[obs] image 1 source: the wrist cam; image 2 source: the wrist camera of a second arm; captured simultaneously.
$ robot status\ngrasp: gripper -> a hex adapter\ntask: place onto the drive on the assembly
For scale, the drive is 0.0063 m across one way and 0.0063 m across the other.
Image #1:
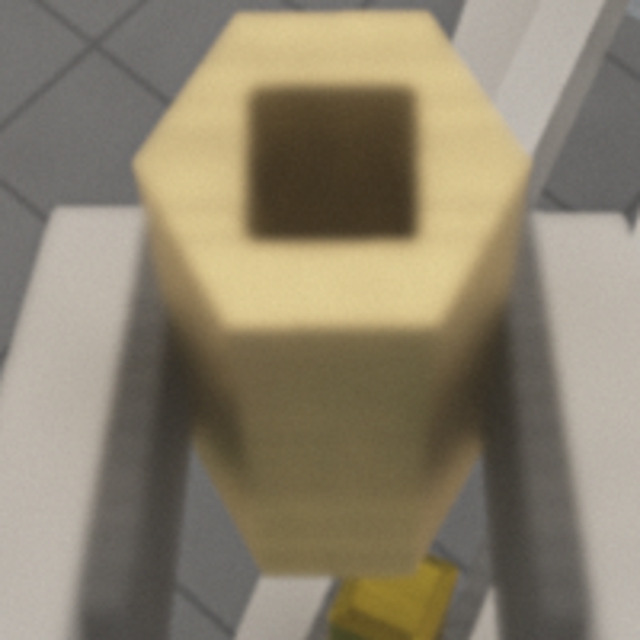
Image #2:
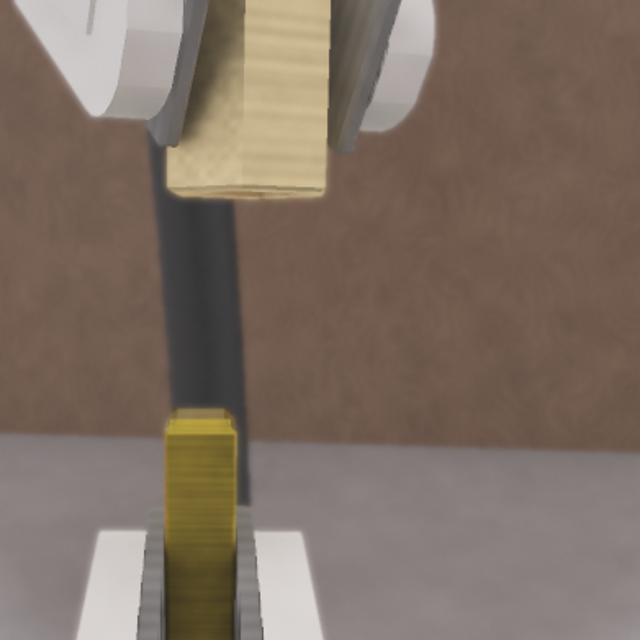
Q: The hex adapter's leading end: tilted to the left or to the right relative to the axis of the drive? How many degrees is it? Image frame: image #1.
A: right, 2°
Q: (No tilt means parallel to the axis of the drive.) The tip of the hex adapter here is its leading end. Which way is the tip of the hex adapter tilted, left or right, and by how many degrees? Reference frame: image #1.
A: Right, 2 degrees
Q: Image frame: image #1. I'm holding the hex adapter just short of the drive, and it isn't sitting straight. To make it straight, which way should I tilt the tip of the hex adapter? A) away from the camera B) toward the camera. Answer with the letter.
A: B
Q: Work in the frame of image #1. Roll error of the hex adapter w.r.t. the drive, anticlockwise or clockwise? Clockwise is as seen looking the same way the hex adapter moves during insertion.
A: anticlockwise
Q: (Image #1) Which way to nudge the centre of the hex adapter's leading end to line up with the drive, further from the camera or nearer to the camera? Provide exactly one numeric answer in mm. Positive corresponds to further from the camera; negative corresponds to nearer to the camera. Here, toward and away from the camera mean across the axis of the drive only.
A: 0
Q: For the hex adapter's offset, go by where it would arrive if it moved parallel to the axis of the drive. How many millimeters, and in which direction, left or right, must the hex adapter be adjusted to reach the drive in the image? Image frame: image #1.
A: 4 mm, right
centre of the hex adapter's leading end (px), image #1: (338, 452)
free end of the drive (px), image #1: (395, 587)
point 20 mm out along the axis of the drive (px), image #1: (414, 464)
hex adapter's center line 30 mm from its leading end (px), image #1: (333, 214)
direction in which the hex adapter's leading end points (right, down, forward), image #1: [0.00, 0.54, 0.84]
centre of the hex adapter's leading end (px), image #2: (248, 194)
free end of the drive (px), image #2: (200, 413)
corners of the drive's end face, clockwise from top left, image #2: (172, 407), (229, 407), (230, 420), (170, 420)
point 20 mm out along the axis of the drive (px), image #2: (201, 184)
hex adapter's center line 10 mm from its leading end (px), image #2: (250, 73)
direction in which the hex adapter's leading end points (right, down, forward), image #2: [-0.01, 0.99, 0.14]
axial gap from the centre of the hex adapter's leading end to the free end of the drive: 19 mm
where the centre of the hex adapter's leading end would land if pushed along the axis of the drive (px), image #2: (245, 412)
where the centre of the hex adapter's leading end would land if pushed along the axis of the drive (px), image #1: (330, 571)
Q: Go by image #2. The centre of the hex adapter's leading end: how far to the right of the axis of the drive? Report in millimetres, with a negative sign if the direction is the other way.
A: 4
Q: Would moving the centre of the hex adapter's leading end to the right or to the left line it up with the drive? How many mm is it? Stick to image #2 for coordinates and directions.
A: left, 4 mm
